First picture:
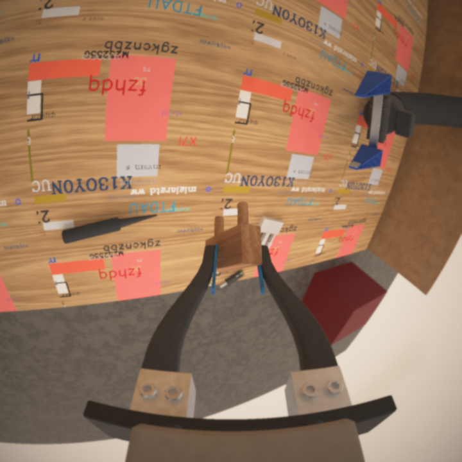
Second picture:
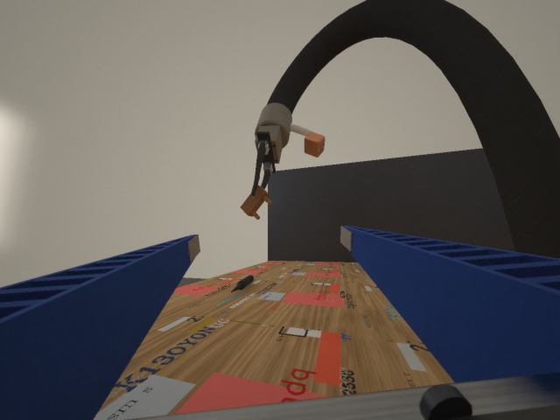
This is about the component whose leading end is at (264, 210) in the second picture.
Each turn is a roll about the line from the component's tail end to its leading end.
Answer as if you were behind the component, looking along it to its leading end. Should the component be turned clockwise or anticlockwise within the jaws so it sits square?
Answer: anticlockwise

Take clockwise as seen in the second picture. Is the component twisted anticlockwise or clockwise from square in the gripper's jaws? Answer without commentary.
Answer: anticlockwise

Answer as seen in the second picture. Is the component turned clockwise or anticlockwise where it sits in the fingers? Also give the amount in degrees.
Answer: anticlockwise, 30°

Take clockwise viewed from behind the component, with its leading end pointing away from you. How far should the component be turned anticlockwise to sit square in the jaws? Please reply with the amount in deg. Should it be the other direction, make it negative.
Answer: +30

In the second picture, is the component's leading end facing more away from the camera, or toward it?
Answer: toward
